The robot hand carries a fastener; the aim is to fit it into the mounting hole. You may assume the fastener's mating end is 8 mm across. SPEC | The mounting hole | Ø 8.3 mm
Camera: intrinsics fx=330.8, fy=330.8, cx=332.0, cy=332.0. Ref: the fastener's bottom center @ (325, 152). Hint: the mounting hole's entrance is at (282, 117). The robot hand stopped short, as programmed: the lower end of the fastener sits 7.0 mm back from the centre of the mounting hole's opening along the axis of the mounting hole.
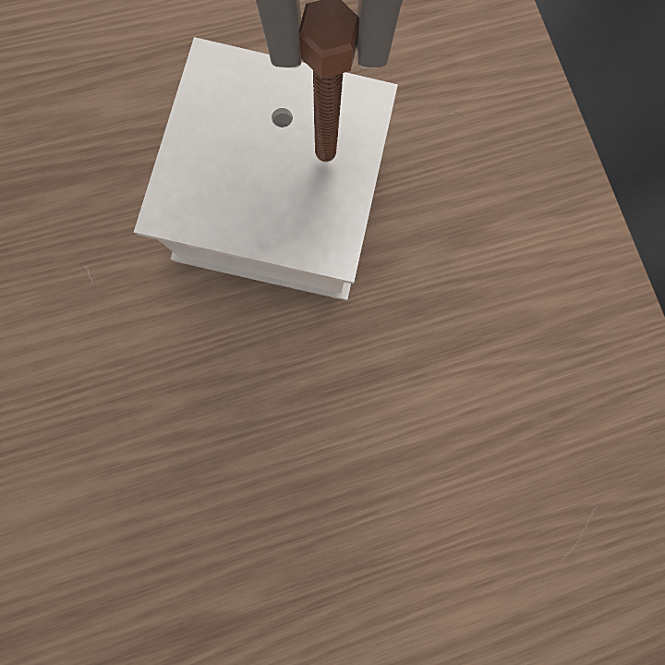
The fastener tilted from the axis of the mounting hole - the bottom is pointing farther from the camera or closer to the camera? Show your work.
Bottom at (325, 152)
30 mm back along its center line: (327, 90)
If it were straight, that would be at (327, 81)
The difference has a component of 9.3 px closer to the camera
At about 3.29 px/mm, that's 9.3 / 3.29 = 2.8 mm
Its upper end leans asin(2.8 / 30) = 5° that way, so its bottom points farther from the camera
Answer: Farther
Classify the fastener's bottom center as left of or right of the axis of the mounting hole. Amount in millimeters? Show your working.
Bottom at (325, 152), mounting hole at (282, 117)
Gap along the axis ≈ 7.0 mm
Pushed straight in, it lands at (325, 163)
Its miss has a component of 39.7 px right
Scale that way ≈ 2.56 px/mm
Offset = 39.7 / 2.56 = 15.5 mm
Answer: 15.5 mm right
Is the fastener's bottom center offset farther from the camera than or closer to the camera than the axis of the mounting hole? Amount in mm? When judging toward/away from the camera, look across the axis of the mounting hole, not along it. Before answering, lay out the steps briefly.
Bottom at (325, 152), mounting hole at (282, 117)
Gap along the axis ≈ 7.0 mm
Pushed straight in, it lands at (325, 163)
Its miss has a component of 48.3 px closer to the camera
Scale that way ≈ 2.38 px/mm
Offset = 48.3 / 2.38 = 20.3 mm
Answer: 20.3 mm closer
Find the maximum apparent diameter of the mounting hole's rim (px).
21
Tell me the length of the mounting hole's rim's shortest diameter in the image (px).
19
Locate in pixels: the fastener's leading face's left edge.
(315, 152)
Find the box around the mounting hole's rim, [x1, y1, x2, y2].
[271, 108, 292, 127]
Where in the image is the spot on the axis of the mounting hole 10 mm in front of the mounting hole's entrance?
(278, 96)
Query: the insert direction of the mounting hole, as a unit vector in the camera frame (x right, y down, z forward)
[-0.03, 0.11, 0.99]
